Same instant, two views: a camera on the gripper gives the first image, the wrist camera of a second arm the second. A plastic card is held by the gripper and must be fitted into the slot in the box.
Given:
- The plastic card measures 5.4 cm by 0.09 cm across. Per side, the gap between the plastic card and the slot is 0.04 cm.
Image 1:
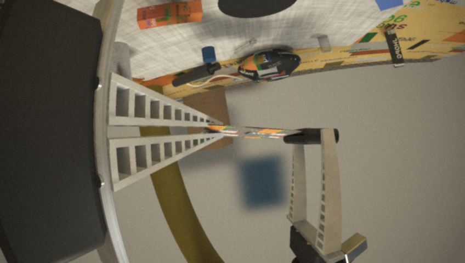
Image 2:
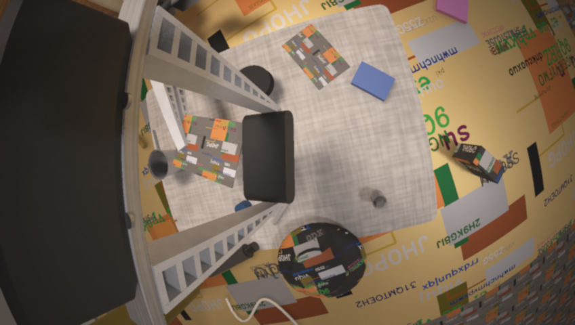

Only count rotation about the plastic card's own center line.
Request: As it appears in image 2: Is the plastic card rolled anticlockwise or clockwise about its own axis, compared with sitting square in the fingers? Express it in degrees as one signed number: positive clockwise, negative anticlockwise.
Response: 10
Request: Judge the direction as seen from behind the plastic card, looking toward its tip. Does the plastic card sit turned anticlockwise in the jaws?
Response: yes
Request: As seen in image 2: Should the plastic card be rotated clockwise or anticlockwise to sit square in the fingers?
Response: anticlockwise
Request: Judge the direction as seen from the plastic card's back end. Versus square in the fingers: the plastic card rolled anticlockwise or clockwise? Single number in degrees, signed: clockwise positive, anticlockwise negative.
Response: -10
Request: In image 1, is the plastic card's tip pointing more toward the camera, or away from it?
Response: away
